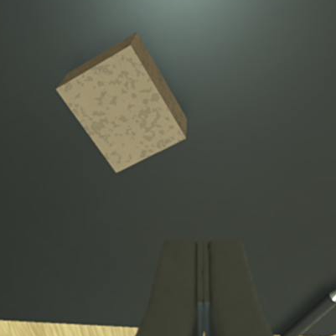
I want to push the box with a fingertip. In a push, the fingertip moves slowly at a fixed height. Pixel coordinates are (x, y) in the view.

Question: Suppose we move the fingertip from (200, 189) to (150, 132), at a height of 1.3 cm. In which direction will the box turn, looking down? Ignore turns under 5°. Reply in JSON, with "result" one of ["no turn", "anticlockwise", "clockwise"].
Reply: {"result": "no turn"}
